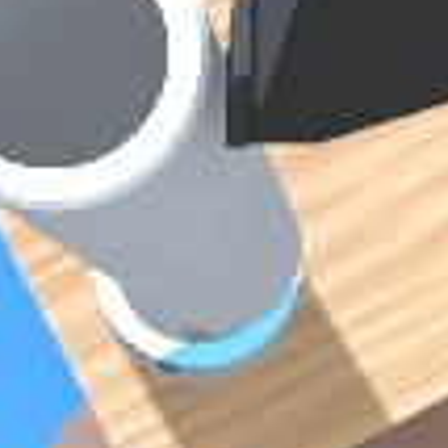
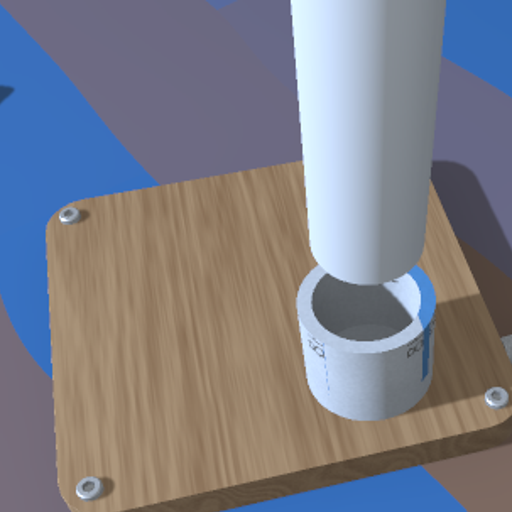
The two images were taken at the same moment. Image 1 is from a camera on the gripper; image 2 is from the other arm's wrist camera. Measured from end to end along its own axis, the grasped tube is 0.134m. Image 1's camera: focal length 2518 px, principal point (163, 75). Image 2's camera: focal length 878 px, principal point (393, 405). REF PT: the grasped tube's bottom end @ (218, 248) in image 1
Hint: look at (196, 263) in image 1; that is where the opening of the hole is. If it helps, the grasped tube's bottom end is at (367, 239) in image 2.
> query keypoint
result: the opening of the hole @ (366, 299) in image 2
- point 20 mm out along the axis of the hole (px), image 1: (196, 237)
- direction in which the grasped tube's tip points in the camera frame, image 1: [0.09, 0.15, 0.98]
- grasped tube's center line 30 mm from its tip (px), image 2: (368, 89)
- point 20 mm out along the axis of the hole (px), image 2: (361, 210)
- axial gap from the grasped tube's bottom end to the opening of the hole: 11.7 mm
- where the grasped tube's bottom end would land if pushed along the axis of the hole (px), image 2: (369, 289)
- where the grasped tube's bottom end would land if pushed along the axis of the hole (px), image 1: (217, 262)
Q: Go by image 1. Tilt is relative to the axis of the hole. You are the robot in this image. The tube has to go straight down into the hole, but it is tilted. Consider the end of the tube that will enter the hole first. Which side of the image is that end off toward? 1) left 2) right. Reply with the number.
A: 2
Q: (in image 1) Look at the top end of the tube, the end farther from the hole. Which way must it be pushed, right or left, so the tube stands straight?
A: Right
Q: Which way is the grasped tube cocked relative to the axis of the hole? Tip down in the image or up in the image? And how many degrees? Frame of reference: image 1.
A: up, 3°
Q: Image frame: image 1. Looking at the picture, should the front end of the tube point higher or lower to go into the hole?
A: lower
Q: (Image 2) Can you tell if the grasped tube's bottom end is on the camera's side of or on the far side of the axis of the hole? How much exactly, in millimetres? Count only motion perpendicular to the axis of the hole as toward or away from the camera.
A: far side, 2.3 mm
